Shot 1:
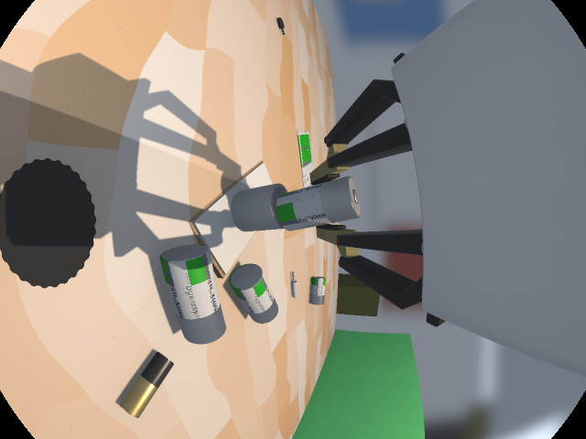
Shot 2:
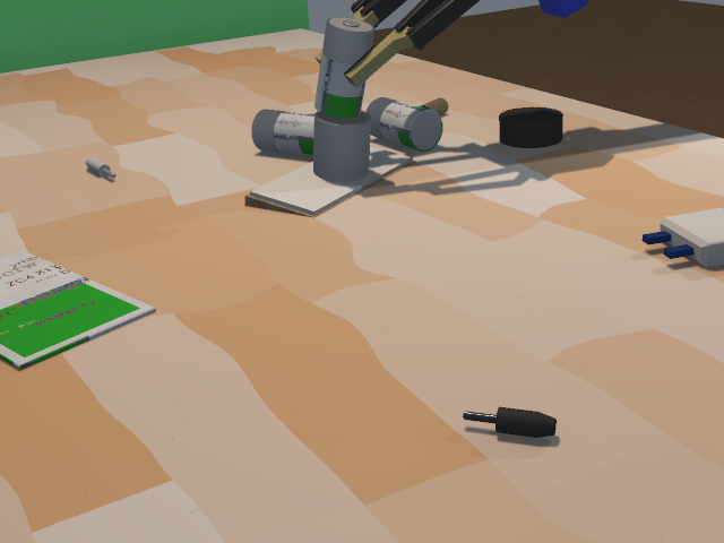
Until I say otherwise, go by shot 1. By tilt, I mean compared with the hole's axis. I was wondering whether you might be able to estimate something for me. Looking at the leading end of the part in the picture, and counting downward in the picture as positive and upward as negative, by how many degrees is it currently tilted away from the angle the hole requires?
+6°
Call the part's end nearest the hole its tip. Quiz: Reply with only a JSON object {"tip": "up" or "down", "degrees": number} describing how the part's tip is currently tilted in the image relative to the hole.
{"tip": "down", "degrees": 6}
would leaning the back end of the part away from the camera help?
yes
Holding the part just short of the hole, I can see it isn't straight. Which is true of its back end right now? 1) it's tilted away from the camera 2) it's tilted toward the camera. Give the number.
2
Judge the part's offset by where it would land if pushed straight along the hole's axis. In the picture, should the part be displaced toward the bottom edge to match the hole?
No
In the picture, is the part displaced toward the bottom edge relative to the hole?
Yes
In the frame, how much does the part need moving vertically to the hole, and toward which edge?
6 mm, toward the top edge
